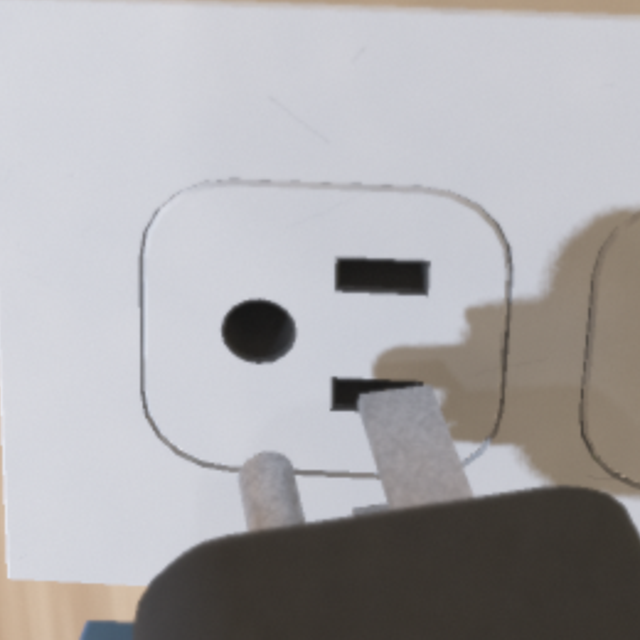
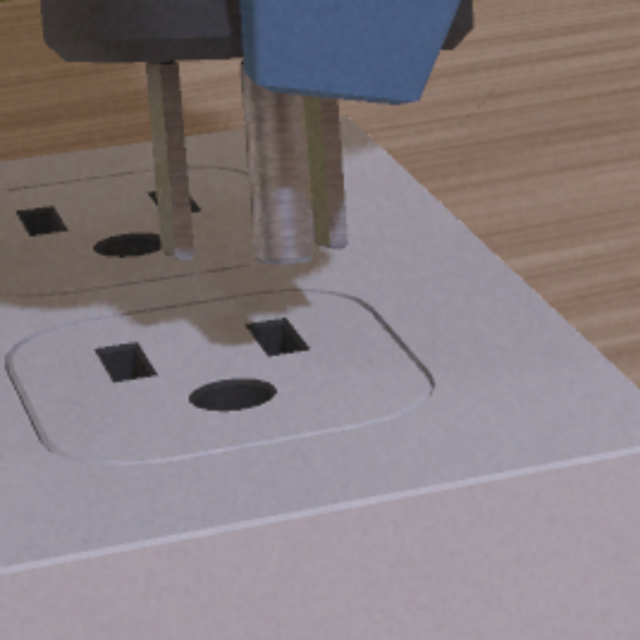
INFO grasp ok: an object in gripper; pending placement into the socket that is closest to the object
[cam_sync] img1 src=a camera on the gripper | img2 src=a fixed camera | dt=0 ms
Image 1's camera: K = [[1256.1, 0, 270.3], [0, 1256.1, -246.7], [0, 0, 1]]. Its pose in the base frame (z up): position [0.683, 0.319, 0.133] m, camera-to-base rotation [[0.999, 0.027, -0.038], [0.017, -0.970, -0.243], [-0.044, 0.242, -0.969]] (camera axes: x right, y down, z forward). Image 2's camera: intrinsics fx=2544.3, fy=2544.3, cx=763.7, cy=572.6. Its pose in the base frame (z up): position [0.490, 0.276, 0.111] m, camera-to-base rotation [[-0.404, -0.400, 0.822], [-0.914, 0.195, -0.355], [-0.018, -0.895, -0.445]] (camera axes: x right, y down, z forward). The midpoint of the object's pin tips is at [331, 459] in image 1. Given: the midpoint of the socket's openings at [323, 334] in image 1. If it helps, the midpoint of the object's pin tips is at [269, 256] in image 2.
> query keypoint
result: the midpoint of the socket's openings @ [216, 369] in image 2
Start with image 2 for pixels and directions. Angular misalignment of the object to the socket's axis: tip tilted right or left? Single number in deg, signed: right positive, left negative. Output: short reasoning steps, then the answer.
Tip at [269, 256]
10 mm back along its center line: [259, 131]
If it were straight, that would be at [255, 136]
The difference has a component of 4.6 px right
At about 12.74 px/mm, that's 4.6 / 12.74 = 0.4 mm
Its tail end leans asin(0.4 / 10) = 2° that way, so its tip points left
Answer: -2
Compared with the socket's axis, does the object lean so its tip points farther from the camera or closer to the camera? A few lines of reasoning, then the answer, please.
If it were straight, the object would be seen about 71° from end-on
It's seen about 85° from end-on
Its tail end leans 85 - 71 = 14° farther from the camera, so its tip points closer to the camera
Answer: closer
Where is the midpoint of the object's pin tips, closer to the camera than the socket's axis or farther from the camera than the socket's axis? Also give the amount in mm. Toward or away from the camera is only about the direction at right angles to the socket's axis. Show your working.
Image 2: tip at [269, 256], socket at [216, 369]
Image 1: tip at [331, 459], socket at [323, 334]
Let g be the gap along the axis, d the offset away from image 2's camera, and s the offset to the right in image 2
s ≈ 5.2 mm
In image 2 it looks 8.7 mm out along the axis: 0.93 g + 0.36 d = 8.7
In image 1 it looks 0.8 mm across the axis (right is positive): 0.98 d - 0.22 s = 0.8
Solving: g = 8.6 mm, d = 2.0 mm
Answer: farther, 2.0 mm
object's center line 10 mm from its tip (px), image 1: [361, 566]
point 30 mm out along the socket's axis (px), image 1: [321, 638]
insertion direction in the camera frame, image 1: [0.04, -0.24, 0.97]
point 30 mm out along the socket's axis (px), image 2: [171, 3]
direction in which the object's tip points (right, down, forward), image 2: [0.04, 0.98, 0.21]
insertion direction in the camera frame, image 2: [0.02, 0.90, 0.44]
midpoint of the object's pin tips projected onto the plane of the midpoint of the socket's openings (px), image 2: [279, 355]
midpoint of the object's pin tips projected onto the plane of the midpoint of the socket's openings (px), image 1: [331, 386]
